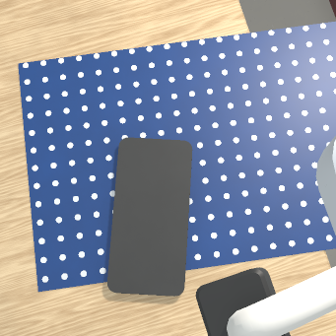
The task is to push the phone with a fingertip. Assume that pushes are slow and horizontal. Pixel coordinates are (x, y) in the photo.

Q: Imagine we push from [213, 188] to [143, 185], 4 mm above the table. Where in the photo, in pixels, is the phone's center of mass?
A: [151, 215]

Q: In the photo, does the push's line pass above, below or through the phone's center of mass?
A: Above it

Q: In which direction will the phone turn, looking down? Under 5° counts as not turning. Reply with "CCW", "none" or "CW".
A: CCW
